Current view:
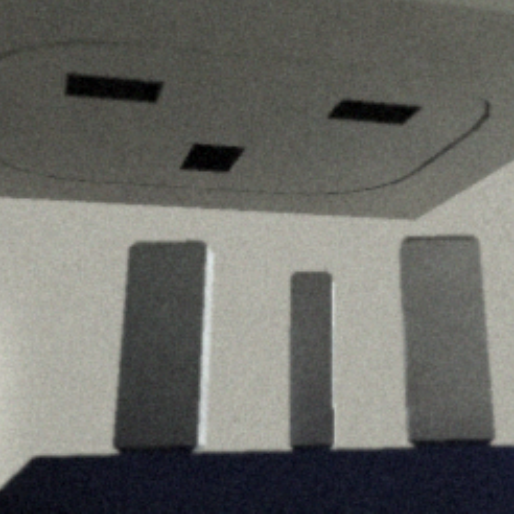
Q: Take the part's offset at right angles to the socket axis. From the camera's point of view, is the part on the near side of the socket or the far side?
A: The far side.
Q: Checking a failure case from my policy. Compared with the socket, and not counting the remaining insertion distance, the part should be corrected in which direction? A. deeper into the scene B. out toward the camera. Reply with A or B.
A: B
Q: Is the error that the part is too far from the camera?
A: Yes
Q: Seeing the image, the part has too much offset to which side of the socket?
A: The right
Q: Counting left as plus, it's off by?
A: -7.9 mm
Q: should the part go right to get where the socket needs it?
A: no
